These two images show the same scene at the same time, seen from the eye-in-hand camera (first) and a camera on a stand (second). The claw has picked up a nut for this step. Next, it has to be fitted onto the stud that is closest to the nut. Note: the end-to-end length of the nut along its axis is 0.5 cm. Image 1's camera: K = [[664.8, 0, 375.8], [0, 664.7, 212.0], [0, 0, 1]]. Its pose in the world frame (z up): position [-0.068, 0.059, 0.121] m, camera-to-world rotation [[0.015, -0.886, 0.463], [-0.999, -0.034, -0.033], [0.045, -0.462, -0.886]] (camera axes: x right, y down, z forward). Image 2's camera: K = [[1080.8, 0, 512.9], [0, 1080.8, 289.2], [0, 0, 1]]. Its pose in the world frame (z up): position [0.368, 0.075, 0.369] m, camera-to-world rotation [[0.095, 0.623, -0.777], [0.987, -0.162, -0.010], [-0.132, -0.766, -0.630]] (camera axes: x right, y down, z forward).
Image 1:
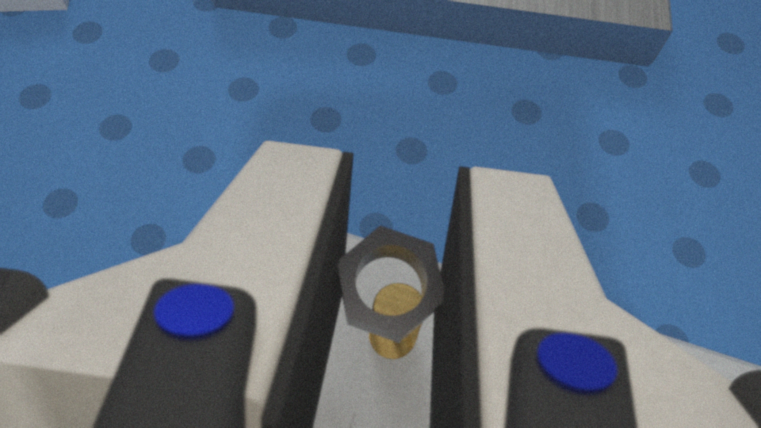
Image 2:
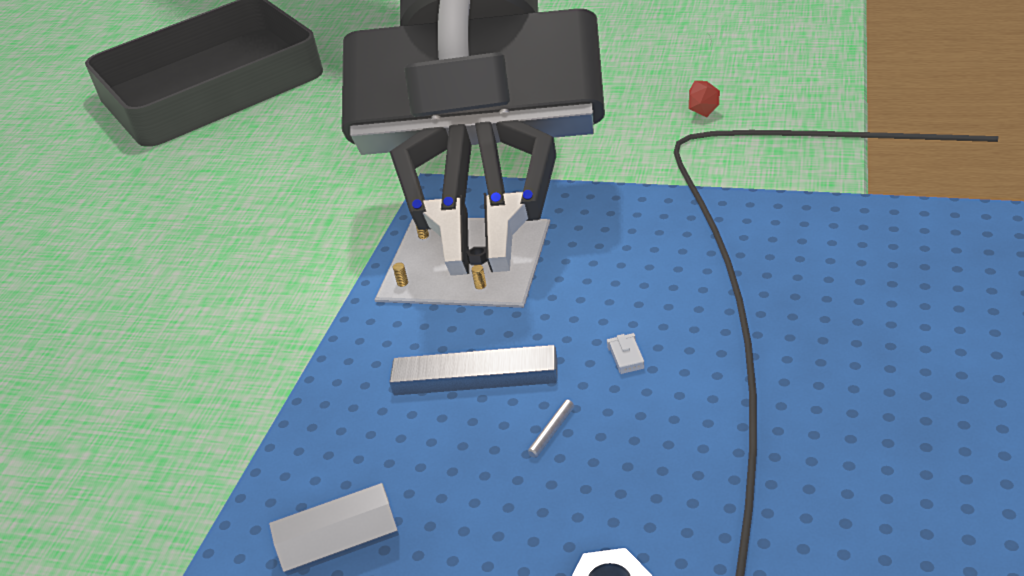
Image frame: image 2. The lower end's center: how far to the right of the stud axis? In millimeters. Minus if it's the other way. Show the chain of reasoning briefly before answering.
Lower end at (478, 260), stud at (477, 268)
Gap along the axis ≈ 4.5 mm
Pushed straight on, it lands at (480, 268)
Its miss has a component of 3.0 px right
Scale that way ≈ 2.09 px/mm
Offset = 3.0 / 2.09 = 1.4 mm
Answer: 1.4
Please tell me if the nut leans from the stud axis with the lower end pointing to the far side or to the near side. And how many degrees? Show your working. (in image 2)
If it were straight, the nut would be seen about 53° from end-on
It's seen about 63° from end-on
Its back end leans 63 - 53 = 10° to the far side, so its lower end points to the near side
Answer: near side, 10 degrees
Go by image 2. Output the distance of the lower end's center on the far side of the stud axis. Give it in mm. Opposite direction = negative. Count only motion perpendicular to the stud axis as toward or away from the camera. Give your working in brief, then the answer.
Image 2: lower end at (478, 260), stud at (477, 268)
Image 1: lower end at (388, 289), stud at (399, 306)
Let g be the gap along the axis, d the offset away from image 2's camera, and s the offset to the right in image 2
s ≈ 1.5 mm
In image 2 it looks 3.4 mm out along the axis: 0.79 g + 0.61 d = 3.4
In image 1 it looks 1.4 mm out along the axis: 0.34 g - 0.91 d - 0.24 s = 1.4
Solving: g = 4.5 mm, d = -0.3 mm
Answer: -0.3
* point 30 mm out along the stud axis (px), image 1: (431, 161)
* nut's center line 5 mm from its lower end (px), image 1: (391, 279)
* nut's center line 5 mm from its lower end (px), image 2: (477, 251)
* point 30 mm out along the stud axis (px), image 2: (467, 217)
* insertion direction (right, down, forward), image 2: [0.13, 0.77, 0.63]
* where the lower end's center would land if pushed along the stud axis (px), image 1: (385, 304)
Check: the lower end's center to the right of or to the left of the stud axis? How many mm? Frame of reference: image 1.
left, 1.5 mm
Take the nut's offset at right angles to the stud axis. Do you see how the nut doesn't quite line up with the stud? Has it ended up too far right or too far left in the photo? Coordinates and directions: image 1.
It's ended up too far left.
